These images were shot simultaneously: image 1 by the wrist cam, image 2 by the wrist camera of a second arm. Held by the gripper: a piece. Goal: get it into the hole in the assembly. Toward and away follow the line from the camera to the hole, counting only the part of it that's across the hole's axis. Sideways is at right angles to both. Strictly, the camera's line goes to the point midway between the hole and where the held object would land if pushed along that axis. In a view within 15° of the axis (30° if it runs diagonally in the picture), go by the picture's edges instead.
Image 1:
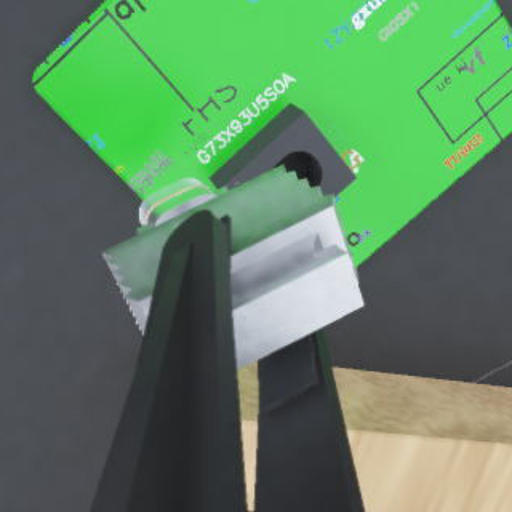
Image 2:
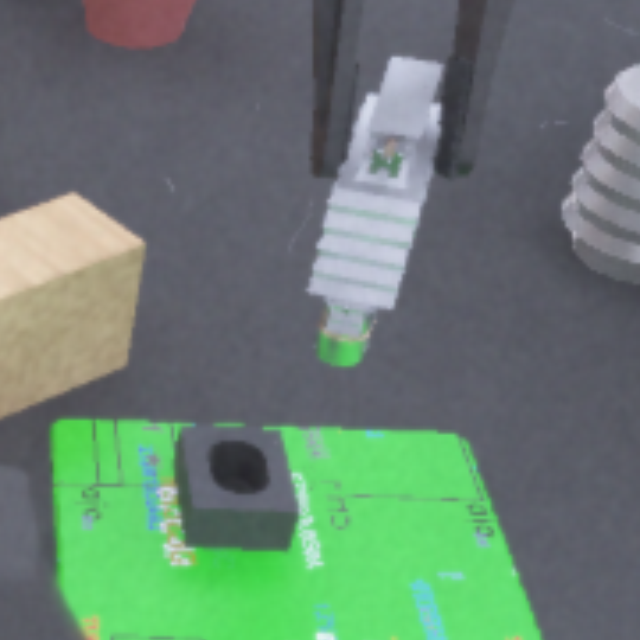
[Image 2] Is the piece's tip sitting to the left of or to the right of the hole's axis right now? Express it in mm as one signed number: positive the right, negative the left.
+12.3
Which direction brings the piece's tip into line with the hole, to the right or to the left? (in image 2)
left
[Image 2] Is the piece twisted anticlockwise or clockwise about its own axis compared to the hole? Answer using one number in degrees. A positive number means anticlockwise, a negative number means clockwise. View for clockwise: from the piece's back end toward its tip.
-20
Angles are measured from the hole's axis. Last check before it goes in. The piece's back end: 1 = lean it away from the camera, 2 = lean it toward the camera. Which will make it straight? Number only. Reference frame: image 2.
1
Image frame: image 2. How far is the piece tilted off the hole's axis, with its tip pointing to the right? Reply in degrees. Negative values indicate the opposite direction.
+1
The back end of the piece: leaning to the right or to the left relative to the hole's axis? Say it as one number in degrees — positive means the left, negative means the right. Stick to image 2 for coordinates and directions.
+1
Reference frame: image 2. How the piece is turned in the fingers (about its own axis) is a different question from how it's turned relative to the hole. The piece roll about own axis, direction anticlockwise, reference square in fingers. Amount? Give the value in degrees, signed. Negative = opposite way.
-21
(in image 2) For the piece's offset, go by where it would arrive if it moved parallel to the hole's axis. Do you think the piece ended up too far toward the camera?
No
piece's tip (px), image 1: (174, 207)
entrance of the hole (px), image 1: (289, 184)
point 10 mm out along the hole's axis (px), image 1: (304, 198)
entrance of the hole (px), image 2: (238, 466)
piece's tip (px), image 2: (341, 342)
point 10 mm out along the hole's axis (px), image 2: (248, 426)
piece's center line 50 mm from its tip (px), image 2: (401, 112)
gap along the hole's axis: 15.2 mm
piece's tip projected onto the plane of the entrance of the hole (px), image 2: (323, 404)
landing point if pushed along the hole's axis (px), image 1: (161, 185)
